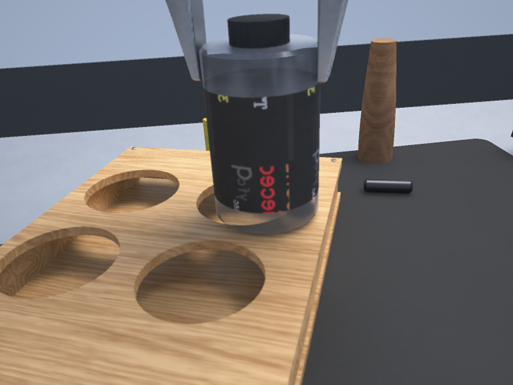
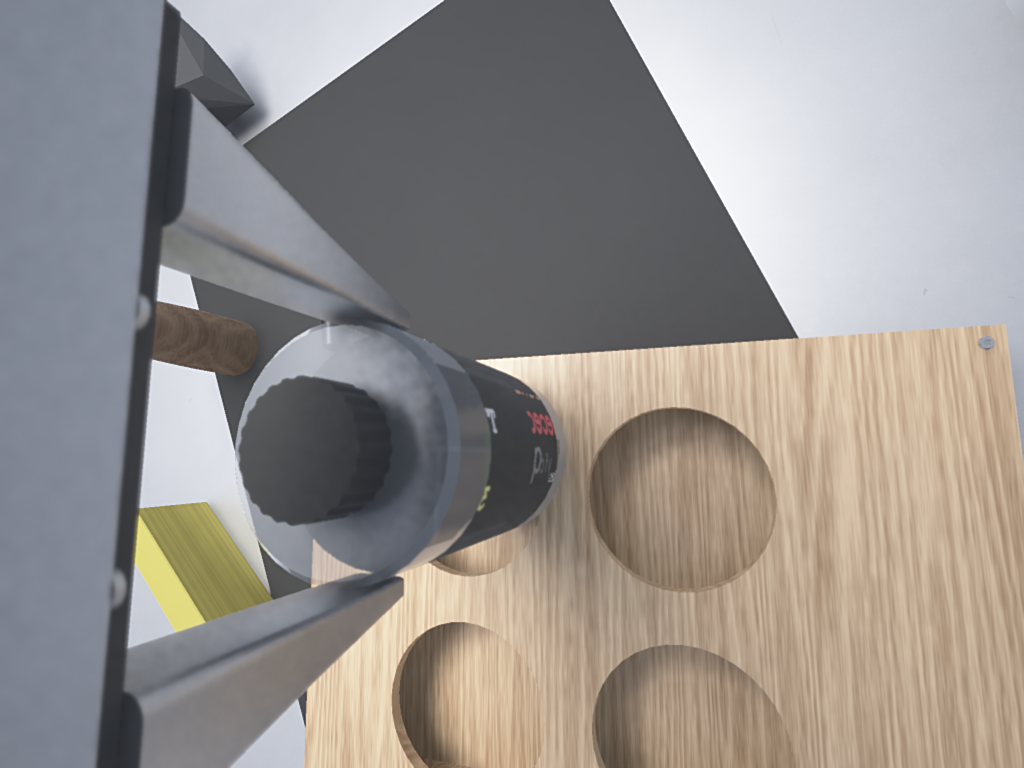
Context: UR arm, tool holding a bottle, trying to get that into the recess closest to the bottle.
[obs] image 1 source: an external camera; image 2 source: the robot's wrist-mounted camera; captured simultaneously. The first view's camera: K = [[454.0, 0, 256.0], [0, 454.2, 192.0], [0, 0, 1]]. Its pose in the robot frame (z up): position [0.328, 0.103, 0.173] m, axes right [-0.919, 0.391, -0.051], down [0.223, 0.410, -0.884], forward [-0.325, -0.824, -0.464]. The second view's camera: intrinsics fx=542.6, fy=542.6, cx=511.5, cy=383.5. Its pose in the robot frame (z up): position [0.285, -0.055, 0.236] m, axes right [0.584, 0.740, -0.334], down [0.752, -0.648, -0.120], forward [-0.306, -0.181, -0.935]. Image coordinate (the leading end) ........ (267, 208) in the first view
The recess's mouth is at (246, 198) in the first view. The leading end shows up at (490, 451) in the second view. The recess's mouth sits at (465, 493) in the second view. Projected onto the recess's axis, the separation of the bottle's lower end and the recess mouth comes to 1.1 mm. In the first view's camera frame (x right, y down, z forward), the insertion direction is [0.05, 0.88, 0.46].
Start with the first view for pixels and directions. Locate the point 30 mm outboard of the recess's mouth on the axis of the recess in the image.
(243, 155)
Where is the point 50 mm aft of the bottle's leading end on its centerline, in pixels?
(263, 130)
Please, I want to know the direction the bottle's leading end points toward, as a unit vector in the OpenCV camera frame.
[0.05, 0.88, 0.46]
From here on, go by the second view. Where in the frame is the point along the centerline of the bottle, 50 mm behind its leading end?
(430, 450)
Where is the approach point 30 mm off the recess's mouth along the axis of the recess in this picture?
(429, 499)
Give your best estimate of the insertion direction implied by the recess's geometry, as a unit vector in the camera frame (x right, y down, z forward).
[0.33, 0.12, 0.93]
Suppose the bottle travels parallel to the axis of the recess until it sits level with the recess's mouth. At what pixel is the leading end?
(491, 451)
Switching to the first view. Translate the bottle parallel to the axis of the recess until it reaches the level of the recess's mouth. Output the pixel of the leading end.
(267, 209)
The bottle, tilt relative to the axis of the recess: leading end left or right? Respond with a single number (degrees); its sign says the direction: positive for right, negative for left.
0
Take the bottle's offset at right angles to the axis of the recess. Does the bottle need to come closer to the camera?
No.
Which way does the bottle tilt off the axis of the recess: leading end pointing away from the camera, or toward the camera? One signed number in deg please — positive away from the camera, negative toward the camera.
0
